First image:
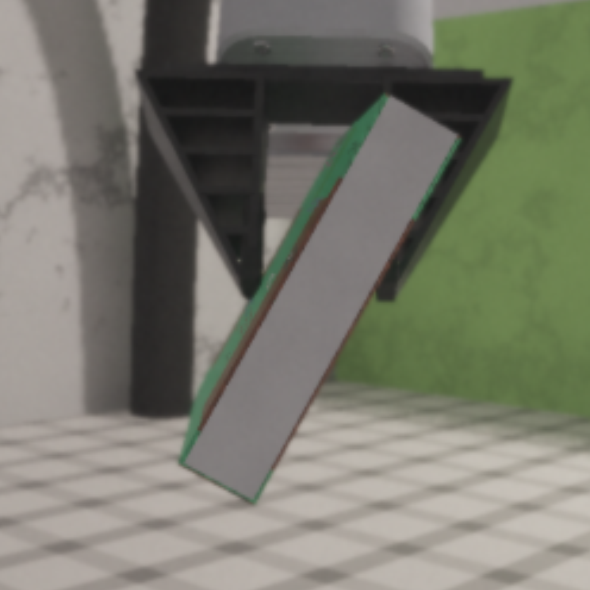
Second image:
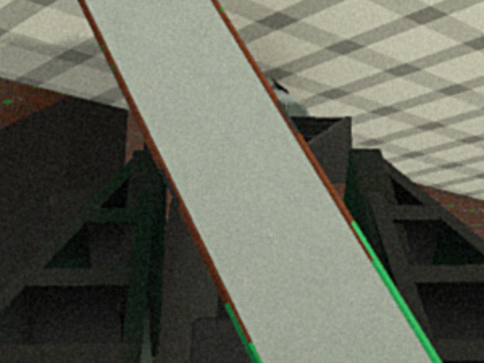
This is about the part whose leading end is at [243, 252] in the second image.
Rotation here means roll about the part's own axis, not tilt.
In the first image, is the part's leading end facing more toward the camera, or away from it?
Toward
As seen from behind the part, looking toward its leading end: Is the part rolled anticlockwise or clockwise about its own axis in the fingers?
Anticlockwise
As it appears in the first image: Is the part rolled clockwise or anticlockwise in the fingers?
Clockwise
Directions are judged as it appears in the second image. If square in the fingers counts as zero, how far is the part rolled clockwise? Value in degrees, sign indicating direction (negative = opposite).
-28
